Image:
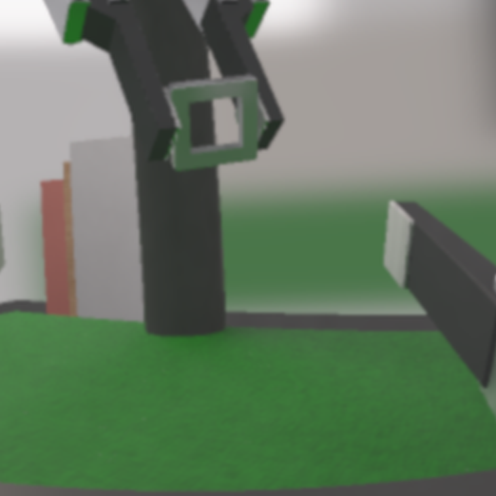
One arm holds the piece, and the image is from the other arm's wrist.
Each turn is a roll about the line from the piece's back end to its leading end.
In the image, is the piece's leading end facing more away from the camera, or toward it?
Toward
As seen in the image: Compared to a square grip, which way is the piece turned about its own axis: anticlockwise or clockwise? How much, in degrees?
6° anticlockwise
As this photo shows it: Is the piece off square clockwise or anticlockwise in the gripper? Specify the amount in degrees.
6° anticlockwise
